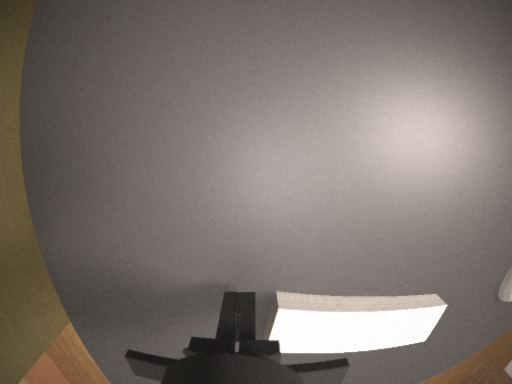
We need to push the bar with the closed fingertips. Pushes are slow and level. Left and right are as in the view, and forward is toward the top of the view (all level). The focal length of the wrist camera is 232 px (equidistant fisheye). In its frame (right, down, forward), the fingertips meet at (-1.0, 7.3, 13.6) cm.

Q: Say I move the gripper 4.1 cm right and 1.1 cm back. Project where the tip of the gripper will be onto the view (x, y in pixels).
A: (302, 316)

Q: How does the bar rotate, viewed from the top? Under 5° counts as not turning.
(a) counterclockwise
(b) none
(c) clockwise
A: b

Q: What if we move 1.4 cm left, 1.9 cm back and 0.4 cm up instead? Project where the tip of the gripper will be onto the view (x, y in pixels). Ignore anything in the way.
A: (219, 328)

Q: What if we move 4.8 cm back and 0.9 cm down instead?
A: (243, 342)

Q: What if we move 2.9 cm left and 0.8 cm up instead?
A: (193, 311)

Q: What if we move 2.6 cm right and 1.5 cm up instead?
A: (284, 321)

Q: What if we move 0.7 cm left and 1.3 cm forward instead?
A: (228, 290)
